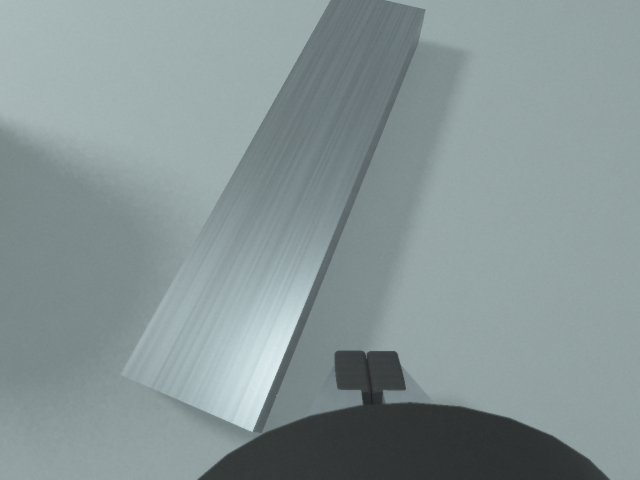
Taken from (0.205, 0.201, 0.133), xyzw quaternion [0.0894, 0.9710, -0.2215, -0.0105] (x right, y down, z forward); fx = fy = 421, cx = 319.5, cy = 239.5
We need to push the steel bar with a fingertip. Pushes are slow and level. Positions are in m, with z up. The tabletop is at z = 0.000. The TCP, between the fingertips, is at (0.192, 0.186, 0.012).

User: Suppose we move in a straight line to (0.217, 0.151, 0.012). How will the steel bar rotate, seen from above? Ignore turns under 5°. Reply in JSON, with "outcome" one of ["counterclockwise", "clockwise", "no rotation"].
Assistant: {"outcome": "clockwise"}

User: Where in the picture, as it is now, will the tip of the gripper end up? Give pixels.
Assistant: (260, 273)

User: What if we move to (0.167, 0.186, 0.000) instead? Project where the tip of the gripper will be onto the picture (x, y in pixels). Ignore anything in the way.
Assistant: (443, 363)

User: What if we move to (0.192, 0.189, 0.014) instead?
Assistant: (368, 382)

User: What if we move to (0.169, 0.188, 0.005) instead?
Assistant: (441, 370)

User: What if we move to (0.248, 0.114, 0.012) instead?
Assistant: (157, 189)

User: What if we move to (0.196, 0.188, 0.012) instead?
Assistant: (351, 383)
